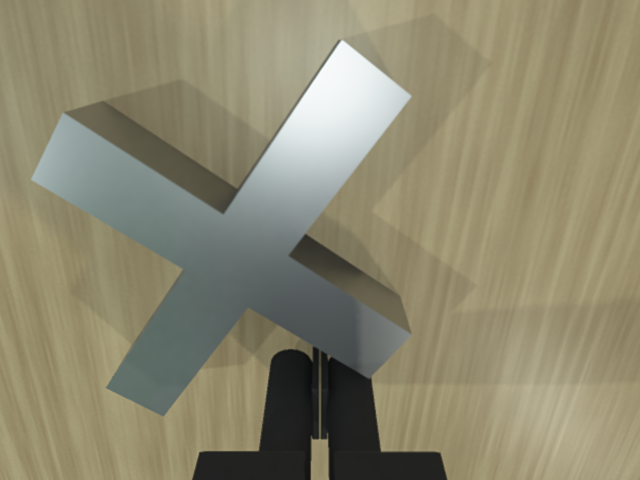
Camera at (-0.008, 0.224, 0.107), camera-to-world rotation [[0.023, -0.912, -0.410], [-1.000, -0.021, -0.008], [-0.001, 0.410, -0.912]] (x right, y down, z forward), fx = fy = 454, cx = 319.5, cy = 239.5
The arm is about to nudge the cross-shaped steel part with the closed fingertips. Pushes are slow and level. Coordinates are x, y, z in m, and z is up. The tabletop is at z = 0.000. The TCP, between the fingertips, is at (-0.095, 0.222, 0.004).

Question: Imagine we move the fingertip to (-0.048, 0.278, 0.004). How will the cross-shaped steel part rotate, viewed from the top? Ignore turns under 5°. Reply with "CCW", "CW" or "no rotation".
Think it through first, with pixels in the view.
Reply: The push goes from (320, 370) to (93, 209).
In the view, it goes mostly left.
The center of mass is at (242, 246). Projected to the push's height, it's at (245, 238).
The push's line passes below the center of mass.
Pushing left, below the center of mass, turns it clockwise.
Answer: CW

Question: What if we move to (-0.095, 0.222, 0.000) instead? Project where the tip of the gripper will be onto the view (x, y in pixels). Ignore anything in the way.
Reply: (320, 361)
